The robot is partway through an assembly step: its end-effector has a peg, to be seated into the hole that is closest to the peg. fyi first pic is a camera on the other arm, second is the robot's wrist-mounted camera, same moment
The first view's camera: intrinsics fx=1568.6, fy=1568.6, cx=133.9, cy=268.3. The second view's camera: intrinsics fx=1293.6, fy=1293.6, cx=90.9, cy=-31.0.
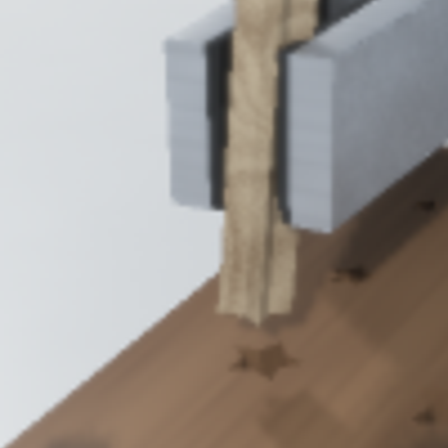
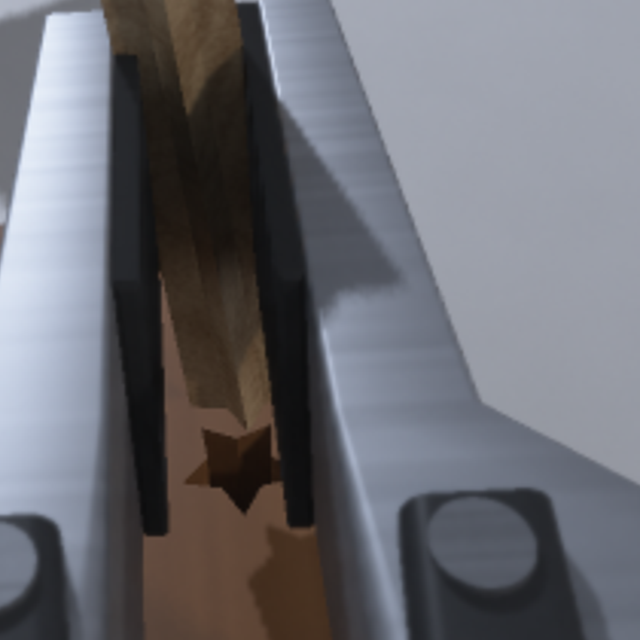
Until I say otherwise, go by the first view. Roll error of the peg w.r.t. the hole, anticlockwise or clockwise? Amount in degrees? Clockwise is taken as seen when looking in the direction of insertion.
0.0 degrees

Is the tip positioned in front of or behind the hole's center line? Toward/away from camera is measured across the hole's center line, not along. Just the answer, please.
In front

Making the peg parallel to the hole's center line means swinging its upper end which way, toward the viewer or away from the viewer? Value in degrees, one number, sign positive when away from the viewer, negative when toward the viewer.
2.1

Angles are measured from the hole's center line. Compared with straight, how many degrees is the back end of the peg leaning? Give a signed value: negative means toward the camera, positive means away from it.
-2.1°

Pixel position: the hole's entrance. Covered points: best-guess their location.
(264, 360)

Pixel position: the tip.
(252, 310)

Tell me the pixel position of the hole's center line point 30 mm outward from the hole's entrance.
(260, 158)

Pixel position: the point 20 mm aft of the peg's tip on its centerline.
(261, 175)

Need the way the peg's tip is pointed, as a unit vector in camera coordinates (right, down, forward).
[-0.03, 0.89, 0.46]

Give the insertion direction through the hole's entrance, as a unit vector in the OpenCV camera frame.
[0.05, 0.90, 0.43]

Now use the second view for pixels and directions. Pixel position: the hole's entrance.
(239, 464)

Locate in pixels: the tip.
(244, 391)

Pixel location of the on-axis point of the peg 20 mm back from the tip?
(212, 224)

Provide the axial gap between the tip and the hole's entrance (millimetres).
8 mm

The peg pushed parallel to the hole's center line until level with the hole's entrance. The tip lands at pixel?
(248, 453)

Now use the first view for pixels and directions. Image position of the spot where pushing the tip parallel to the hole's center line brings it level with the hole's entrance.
(253, 362)

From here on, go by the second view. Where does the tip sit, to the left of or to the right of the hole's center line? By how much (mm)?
Right, 1 mm

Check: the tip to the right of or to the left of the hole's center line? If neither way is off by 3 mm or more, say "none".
none
